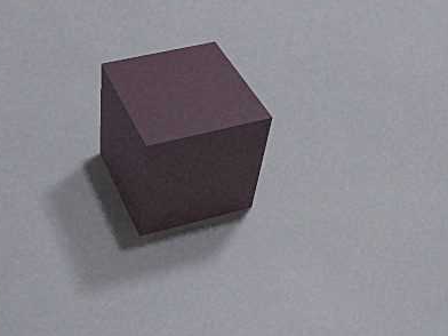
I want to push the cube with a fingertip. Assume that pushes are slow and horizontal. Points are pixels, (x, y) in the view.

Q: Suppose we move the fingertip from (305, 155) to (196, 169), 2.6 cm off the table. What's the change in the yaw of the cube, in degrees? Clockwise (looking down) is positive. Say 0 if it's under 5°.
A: 23

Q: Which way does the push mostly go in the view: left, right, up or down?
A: left
